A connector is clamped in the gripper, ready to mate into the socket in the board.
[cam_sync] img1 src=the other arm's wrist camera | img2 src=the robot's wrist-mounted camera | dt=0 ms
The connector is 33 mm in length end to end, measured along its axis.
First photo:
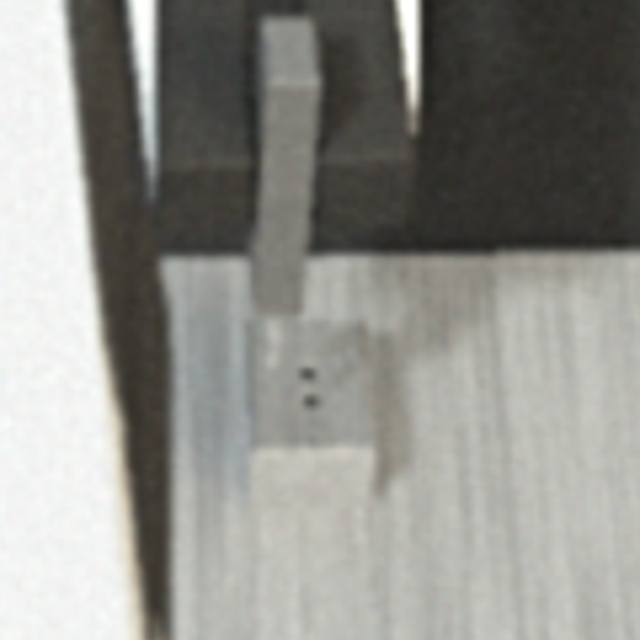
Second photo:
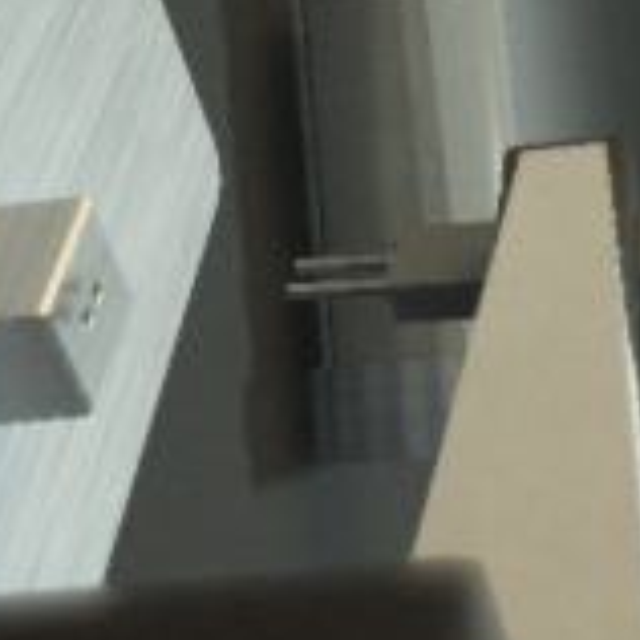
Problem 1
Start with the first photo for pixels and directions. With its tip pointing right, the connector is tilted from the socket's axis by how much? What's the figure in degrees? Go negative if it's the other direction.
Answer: -1
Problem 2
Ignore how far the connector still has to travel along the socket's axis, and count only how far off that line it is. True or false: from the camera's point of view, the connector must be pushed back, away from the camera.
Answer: True
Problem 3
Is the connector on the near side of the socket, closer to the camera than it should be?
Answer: Yes
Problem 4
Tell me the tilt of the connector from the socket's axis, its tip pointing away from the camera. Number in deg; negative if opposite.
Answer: -6
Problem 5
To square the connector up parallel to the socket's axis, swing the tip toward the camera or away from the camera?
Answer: away
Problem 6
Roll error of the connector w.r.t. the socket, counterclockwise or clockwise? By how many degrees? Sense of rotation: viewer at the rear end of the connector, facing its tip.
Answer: Hard to tell from this view: probably between 11° clockwise and 18° counterclockwise. I'd look again from closer, or from another side.
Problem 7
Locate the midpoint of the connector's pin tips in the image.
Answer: [270, 350]
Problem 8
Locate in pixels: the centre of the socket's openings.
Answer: [309, 385]
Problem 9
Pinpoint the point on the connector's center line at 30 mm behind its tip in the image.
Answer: [288, 74]
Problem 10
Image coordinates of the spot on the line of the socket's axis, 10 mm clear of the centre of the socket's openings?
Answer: [312, 315]
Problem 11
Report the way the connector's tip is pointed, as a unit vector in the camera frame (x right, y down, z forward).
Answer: [-0.02, 0.66, 0.75]
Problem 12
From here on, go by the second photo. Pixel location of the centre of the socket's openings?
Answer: [92, 304]
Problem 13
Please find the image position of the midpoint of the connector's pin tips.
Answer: [293, 279]
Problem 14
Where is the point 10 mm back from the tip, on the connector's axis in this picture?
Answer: [429, 272]
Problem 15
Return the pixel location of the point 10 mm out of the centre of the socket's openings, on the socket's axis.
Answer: [236, 290]
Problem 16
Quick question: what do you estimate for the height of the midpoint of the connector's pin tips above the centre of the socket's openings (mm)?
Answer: 12 mm
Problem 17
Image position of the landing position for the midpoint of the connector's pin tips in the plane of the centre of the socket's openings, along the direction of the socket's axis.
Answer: [123, 296]
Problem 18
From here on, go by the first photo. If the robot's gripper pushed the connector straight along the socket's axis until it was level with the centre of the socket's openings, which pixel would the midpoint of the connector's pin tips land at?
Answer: [268, 435]
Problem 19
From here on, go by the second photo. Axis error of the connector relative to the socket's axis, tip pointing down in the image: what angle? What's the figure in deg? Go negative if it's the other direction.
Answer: -3
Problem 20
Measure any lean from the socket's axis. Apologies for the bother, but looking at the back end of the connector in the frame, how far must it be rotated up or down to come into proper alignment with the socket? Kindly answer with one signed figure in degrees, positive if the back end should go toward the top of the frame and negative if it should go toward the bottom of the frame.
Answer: +3°
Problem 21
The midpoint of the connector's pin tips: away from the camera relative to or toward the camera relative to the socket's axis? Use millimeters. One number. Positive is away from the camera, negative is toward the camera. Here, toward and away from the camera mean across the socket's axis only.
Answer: 6
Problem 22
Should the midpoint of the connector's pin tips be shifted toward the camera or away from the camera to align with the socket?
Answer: toward
